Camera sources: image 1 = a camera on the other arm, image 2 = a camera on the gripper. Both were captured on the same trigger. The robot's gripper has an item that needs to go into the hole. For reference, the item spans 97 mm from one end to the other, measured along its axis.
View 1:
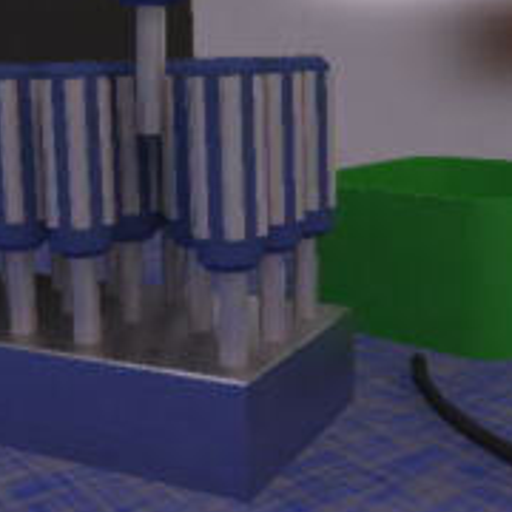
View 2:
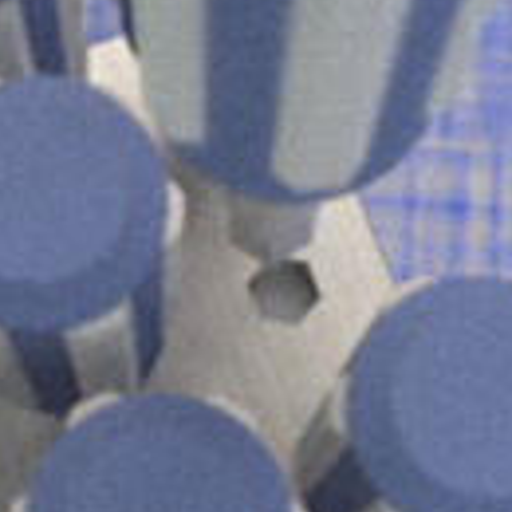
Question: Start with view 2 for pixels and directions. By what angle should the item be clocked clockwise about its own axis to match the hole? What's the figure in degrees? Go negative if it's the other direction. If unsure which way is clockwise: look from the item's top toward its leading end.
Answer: -21

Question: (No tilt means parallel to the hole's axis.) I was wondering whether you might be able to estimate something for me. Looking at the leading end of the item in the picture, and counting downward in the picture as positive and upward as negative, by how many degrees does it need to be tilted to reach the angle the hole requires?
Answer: -2°

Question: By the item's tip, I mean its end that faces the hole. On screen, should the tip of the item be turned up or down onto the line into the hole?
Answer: up

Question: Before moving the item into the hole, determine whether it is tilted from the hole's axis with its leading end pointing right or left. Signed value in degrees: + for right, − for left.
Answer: 1

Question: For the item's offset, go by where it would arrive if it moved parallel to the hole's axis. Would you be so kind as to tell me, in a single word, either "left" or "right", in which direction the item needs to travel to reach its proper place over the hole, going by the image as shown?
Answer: right

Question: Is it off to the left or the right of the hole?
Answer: left

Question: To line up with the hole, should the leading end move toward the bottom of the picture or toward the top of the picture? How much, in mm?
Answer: 6 mm up

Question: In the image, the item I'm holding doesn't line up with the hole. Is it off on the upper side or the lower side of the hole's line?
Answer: lower

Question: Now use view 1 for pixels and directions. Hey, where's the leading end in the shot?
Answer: (150, 133)

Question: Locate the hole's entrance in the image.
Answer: (157, 351)

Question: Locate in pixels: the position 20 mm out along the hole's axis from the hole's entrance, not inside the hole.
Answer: (154, 286)

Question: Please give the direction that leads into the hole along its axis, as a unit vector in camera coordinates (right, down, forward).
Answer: [0.03, 0.99, 0.12]

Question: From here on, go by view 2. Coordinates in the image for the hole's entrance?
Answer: (284, 290)

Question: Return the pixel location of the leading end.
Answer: (269, 221)

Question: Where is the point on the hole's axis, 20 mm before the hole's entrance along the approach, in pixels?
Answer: (295, 256)

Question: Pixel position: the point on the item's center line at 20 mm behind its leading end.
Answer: (278, 152)

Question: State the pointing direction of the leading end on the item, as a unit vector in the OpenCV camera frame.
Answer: [-0.01, 0.29, 0.96]

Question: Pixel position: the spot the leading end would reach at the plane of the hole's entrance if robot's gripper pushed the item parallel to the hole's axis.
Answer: (240, 342)

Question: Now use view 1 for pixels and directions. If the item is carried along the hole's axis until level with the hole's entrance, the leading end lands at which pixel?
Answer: (159, 342)
